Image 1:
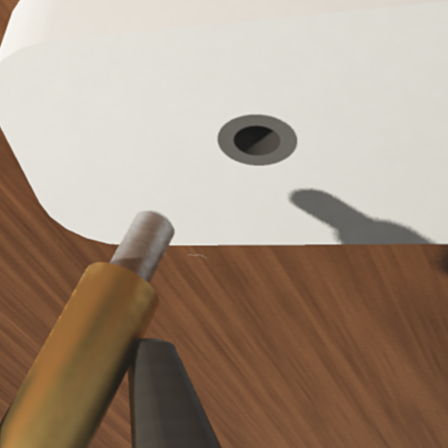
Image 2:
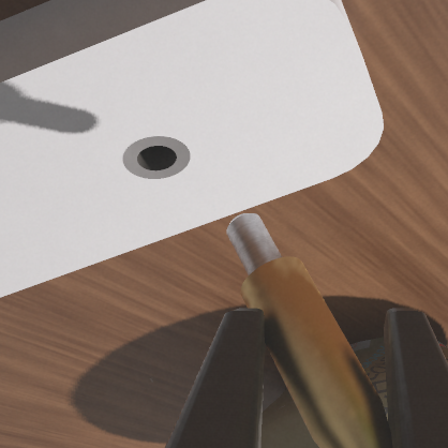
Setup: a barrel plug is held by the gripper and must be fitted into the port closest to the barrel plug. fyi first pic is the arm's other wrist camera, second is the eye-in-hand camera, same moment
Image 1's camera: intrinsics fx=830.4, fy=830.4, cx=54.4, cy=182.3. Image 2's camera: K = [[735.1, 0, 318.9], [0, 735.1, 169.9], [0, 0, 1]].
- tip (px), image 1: (157, 220)
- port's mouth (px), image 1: (256, 140)
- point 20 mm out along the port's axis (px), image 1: (247, 263)
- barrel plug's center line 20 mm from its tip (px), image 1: (89, 349)
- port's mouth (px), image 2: (157, 158)
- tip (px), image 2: (241, 221)
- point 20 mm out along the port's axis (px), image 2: (166, 263)
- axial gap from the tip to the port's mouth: 15.4 mm
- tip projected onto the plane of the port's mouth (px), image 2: (228, 144)
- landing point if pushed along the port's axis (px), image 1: (171, 130)
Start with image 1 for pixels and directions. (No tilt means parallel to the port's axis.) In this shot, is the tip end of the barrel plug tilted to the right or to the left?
It's tilted to the right.
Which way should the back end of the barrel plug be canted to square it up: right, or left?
It should be canted right.
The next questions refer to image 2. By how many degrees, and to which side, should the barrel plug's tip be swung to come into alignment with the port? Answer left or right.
15 degrees, right
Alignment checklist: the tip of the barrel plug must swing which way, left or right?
right
